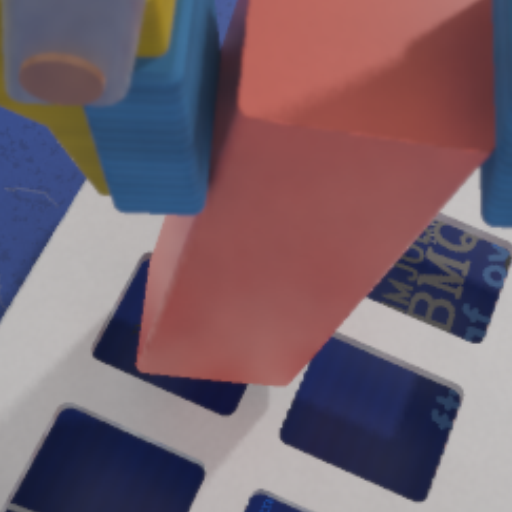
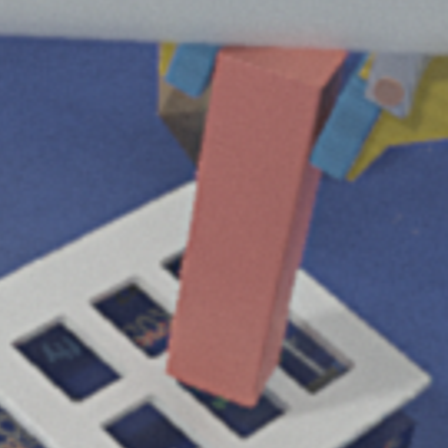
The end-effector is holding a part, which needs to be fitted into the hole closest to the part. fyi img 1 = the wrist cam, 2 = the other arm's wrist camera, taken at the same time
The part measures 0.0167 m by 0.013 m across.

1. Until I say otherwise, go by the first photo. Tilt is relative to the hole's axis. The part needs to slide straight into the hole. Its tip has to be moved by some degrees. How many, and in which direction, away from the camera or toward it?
3 degrees, toward the camera.
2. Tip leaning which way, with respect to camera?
Away from the camera.
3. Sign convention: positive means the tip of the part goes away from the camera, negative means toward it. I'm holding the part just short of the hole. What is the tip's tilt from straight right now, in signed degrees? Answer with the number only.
3
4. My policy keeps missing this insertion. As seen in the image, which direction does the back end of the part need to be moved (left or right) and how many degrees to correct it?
Left, 8 degrees
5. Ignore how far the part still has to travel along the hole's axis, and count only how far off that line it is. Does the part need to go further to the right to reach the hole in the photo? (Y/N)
N
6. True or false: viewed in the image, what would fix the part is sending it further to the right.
False
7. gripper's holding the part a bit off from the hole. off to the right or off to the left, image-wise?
to the right
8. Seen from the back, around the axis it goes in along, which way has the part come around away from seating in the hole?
Counterclockwise
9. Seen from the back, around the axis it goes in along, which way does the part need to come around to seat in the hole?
Clockwise
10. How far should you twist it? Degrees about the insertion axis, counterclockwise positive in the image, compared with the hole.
-20
